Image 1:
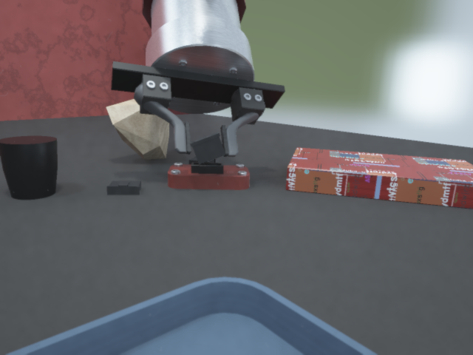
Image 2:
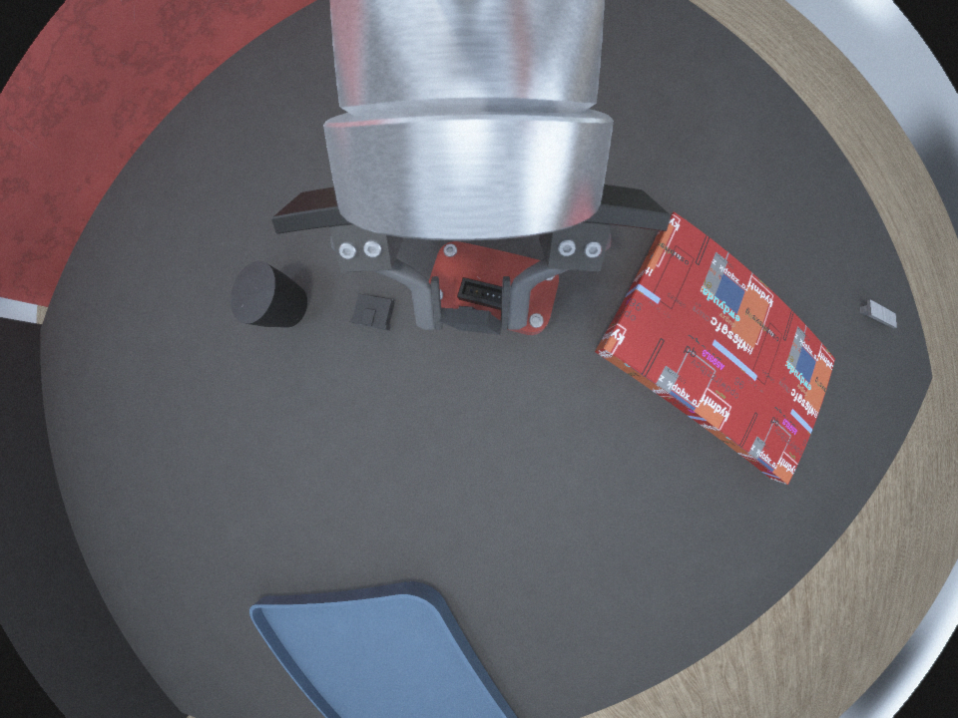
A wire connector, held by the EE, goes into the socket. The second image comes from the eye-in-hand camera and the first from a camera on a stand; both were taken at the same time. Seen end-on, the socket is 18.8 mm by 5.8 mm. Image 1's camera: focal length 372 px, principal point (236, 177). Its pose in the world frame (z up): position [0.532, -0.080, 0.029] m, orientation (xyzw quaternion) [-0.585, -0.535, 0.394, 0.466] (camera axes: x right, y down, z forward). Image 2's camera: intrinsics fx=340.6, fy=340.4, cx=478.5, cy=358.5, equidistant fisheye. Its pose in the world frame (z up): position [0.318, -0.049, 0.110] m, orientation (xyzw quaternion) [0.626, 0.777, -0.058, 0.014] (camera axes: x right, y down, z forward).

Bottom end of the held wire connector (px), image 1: (212, 159)
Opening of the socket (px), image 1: (207, 163)
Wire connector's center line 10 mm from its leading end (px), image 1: (206, 144)
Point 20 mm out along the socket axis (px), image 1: (207, 134)
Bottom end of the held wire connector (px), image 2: (480, 326)
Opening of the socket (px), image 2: (484, 292)
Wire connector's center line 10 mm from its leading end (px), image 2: (468, 319)
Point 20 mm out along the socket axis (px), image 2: (480, 278)
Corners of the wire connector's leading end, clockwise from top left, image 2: (462, 318), (502, 322), (500, 334), (459, 330)
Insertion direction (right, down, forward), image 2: [0.09, 0.07, 0.99]
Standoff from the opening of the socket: 7 mm
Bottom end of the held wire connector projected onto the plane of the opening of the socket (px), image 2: (482, 329)
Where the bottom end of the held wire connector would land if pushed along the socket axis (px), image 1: (211, 169)
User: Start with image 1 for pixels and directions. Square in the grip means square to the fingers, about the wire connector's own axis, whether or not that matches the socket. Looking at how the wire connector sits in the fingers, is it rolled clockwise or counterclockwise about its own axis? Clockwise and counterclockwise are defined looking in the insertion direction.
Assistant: Clockwise
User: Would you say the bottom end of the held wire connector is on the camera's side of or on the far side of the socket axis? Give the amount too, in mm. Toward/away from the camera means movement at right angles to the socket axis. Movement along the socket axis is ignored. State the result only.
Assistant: Camera's side, 15 mm
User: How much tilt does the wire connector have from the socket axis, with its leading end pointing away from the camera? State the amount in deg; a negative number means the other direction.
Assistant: 0
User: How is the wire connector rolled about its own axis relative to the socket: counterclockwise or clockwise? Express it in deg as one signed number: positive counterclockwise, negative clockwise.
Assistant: 5
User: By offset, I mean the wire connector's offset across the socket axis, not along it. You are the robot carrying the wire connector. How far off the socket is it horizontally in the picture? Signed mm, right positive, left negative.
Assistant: +3 mm
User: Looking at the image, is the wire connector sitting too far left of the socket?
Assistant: No
